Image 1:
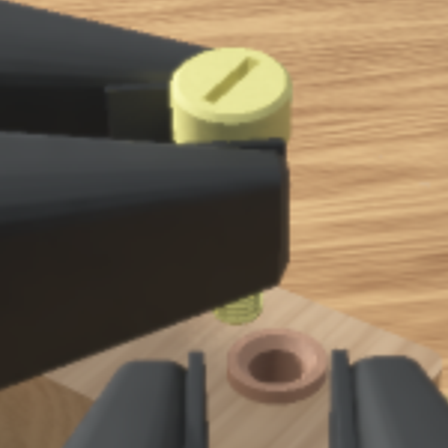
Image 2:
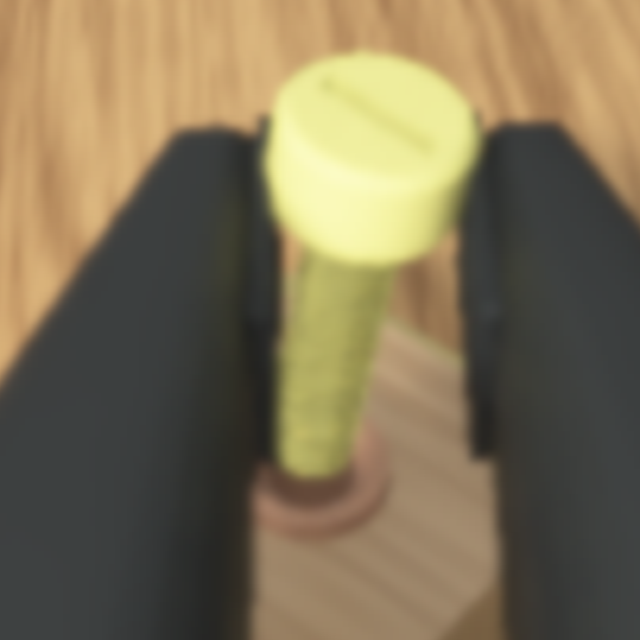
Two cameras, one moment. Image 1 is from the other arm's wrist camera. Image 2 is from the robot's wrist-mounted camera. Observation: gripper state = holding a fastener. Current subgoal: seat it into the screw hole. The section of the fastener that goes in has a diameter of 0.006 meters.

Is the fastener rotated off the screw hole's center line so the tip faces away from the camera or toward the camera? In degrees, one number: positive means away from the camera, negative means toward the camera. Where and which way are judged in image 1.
9.1

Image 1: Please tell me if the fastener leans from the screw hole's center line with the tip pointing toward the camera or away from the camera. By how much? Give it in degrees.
9.1 degrees away

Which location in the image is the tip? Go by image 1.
(237, 307)

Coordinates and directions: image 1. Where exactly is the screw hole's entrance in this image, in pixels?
(276, 358)

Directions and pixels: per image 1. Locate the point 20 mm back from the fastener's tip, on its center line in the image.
(233, 166)

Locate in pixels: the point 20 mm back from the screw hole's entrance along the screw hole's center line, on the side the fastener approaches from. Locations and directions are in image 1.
(277, 210)

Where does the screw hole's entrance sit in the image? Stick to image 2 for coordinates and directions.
(311, 461)

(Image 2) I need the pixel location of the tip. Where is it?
(310, 443)

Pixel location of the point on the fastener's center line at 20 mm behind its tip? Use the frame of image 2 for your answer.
(353, 242)

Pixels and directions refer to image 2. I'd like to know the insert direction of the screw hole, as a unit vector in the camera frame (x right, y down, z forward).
[0.02, 0.71, 0.71]

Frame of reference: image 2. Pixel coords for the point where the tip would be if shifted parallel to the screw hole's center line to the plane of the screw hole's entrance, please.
(314, 510)

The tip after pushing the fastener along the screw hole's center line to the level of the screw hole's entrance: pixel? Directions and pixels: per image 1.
(238, 362)

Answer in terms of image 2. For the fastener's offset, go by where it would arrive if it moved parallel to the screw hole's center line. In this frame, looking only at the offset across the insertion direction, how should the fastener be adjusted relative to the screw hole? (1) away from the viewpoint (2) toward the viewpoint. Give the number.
1
